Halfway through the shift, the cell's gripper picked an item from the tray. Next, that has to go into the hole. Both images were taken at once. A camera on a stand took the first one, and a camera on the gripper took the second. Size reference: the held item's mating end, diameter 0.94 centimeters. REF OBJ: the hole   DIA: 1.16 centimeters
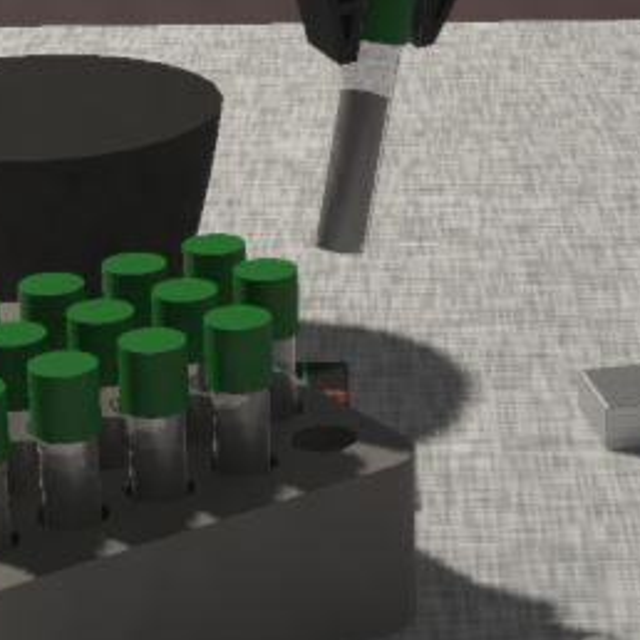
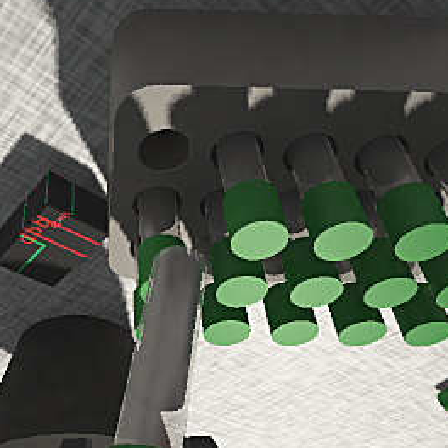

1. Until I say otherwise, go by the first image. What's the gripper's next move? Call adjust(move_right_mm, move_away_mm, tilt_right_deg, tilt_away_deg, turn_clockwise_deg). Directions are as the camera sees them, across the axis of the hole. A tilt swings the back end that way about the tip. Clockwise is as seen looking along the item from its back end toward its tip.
adjust(-3.5, 4.1, -11, -7, 0)
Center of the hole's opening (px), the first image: (323, 437)
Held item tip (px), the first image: (338, 248)
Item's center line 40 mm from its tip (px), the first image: (378, 11)
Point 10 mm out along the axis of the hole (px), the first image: (322, 384)
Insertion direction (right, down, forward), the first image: [0.00, 0.92, 0.39]
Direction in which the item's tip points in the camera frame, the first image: [-0.18, 0.95, 0.26]
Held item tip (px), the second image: (180, 262)
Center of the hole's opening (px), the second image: (164, 151)
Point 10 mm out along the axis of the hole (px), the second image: (168, 182)
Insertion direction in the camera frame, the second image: [-0.02, -0.76, 0.65]
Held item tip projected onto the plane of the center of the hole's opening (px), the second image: (164, 132)
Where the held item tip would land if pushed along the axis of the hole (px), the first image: (343, 446)
